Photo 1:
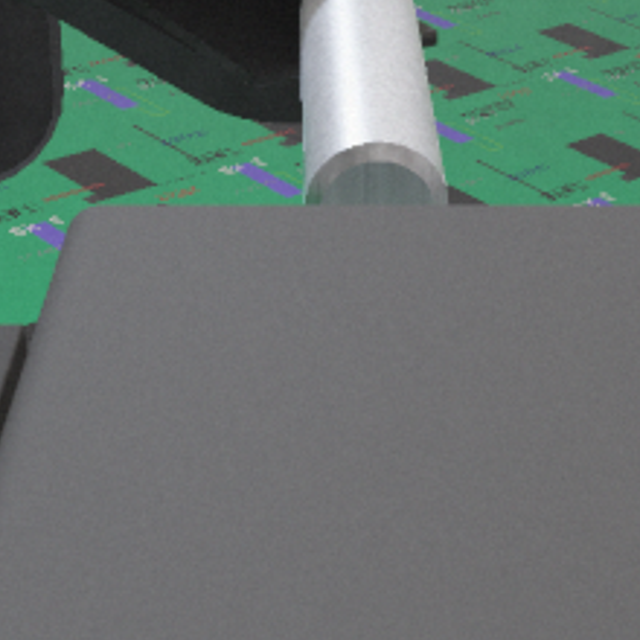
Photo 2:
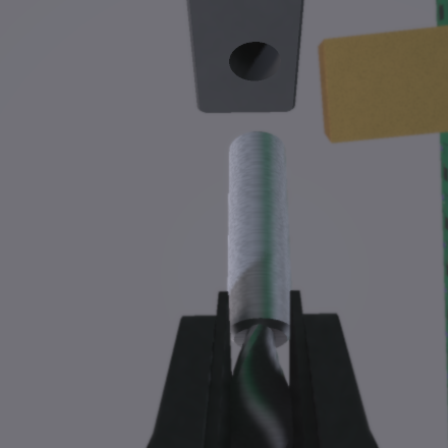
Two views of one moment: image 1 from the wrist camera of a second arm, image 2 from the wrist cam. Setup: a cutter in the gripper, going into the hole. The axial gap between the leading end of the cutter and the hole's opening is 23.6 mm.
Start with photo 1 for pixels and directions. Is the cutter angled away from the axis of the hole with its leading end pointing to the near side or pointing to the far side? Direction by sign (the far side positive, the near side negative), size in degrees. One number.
1.0
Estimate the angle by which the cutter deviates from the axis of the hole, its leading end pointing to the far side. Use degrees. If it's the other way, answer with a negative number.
1.0
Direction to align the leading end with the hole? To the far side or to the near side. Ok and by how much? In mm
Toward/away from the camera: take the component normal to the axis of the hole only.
Far side, 0.3 mm
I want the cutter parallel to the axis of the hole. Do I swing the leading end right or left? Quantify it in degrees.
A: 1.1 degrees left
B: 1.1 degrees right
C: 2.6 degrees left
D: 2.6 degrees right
C
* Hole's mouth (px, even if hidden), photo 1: (417, 391)
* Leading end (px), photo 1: (377, 213)
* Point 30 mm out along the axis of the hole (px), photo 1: (409, 177)
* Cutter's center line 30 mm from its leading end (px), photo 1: (361, 51)
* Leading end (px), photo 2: (257, 146)
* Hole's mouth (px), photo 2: (255, 62)
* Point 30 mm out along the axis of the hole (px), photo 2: (259, 183)
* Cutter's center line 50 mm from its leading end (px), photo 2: (261, 411)
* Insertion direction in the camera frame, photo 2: [-0.03, -0.88, 0.47]
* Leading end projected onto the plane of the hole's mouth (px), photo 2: (253, 53)
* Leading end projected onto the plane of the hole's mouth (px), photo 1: (377, 388)
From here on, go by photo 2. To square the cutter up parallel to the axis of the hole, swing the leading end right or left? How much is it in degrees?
Left, 0.9 degrees
